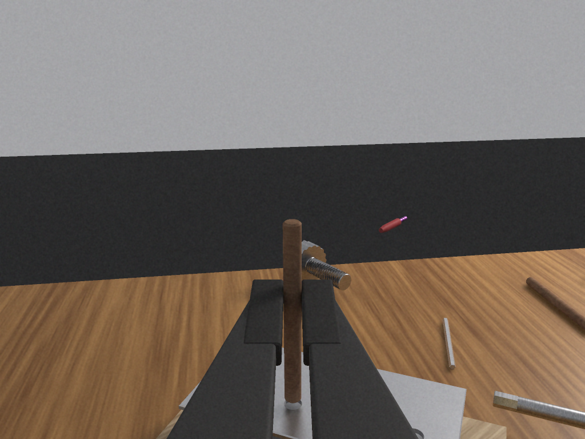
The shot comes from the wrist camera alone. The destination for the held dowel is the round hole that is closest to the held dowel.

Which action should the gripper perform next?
It's lined up and straight, so guide it straight in.
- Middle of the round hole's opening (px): [292, 403]
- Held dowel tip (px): [292, 398]
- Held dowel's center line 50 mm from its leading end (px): [292, 268]
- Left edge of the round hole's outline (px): [283, 403]
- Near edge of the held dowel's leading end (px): [292, 403]
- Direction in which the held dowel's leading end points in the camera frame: [0.00, 0.94, 0.35]
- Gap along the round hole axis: 2.0 mm
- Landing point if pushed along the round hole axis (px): [292, 403]
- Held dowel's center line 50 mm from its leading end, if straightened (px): [292, 268]
